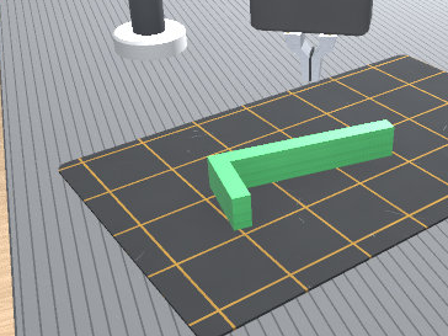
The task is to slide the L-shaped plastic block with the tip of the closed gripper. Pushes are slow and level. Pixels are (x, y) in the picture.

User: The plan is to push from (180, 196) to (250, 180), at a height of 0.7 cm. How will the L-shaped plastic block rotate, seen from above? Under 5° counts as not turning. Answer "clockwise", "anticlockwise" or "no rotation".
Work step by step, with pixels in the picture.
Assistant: In the picture, it goes mostly right.
The center of mass is at (288, 164). Projected to the push's height, it's at (288, 172).
The push's line passes through the center of mass.
Pushing right, through the center of mass, slides it with almost no turn.
Answer: no rotation
